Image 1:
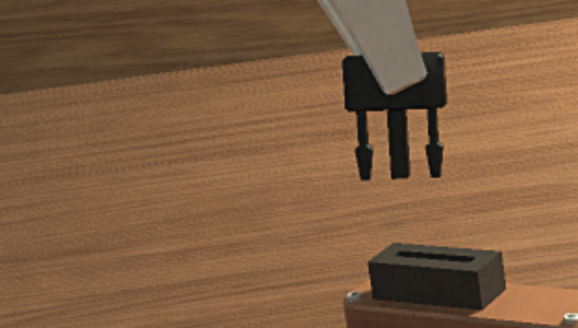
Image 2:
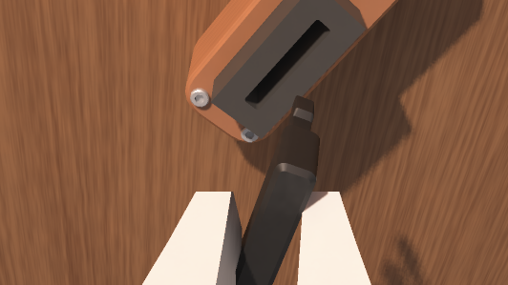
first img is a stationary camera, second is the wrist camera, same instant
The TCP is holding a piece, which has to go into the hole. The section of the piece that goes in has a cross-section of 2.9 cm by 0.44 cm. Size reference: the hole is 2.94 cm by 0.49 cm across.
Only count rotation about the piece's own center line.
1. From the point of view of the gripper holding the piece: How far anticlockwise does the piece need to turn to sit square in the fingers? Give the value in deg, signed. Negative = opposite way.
22.0
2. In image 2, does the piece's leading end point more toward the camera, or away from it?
away
